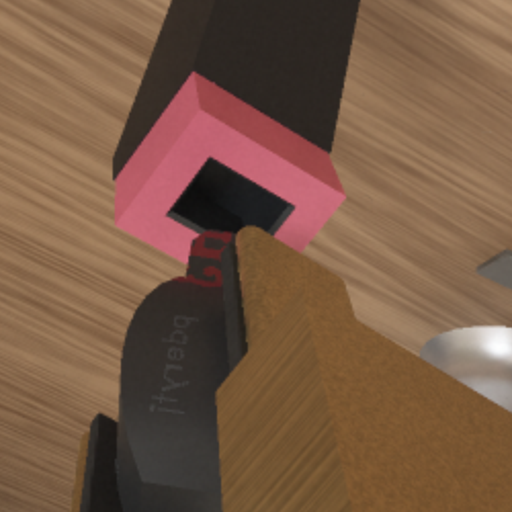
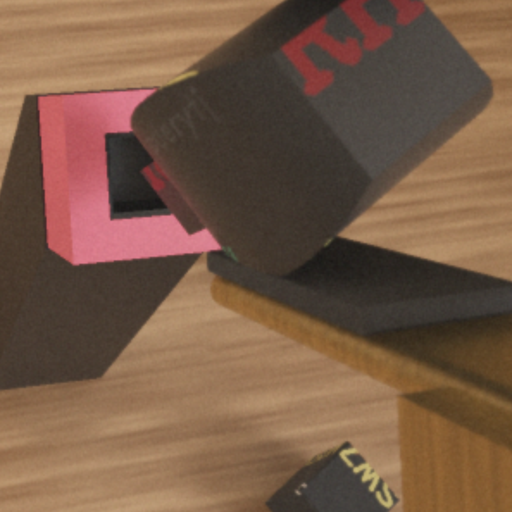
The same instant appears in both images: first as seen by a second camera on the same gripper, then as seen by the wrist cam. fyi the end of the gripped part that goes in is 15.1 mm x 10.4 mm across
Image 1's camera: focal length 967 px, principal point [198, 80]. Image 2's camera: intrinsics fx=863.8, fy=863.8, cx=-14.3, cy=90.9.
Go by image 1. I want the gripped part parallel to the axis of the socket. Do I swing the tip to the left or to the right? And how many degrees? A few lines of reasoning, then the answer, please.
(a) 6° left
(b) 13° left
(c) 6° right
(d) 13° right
Tip at [240, 250]
30 mm back along its center line: [220, 417]
If it were straight, that would be at [266, 378]
The difference has a component of 53.3 px to the left
At about 7.7 px/mm, that's 53.3 / 7.7 = 6.9 mm
Its rear end leans asin(6.9 / 30) = 13° that way, so its tip points to the right
=> b
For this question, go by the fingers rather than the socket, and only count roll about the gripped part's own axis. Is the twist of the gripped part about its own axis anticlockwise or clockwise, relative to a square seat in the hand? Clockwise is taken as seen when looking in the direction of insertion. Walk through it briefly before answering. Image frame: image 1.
Across its tip, its midline runs from [206, 245] to [274, 255]
Square in the fingers, that would run from [212, 234] to [268, 266]
So it's rolled about 29° anticlockwise
=> Anticlockwise
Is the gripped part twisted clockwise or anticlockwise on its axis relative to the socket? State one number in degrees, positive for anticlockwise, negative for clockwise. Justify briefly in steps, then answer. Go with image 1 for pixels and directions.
Across its tip, its midline runs from [206, 245] to [274, 255]
Matched to the socket, that would run from [212, 234] to [268, 266]
So it's rolled about 30° anticlockwise
=> 30
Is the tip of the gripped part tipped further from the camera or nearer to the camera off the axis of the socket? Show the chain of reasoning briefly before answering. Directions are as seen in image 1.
Tip at [240, 250]
30 mm back along its center line: [220, 417]
If it were straight, that would be at [266, 378]
The difference has a component of 35.9 px further from the camera
At about 6.1 px/mm, that's 35.9 / 6.1 = 5.9 mm
Its rear end leans asin(5.9 / 30) = 11° that way, so its tip points nearer to the camera
=> Nearer
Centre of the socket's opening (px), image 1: [231, 211]
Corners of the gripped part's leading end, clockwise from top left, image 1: [208, 229], [277, 239], [271, 271], [204, 262]
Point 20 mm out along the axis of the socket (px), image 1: [244, 279]
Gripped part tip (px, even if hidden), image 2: [193, 178]
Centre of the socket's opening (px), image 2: [163, 172]
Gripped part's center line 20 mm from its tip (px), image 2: [259, 140]
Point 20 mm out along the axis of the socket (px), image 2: [220, 183]
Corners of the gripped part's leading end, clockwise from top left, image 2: [148, 178], [204, 136], [238, 179], [181, 222]
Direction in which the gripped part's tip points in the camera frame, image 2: [-0.16, 0.32, 0.93]
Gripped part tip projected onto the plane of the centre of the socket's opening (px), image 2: [161, 172]
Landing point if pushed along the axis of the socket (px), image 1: [232, 211]
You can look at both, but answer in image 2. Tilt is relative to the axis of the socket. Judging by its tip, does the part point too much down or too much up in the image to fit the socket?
down
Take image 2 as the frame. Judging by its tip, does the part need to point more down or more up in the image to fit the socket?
up
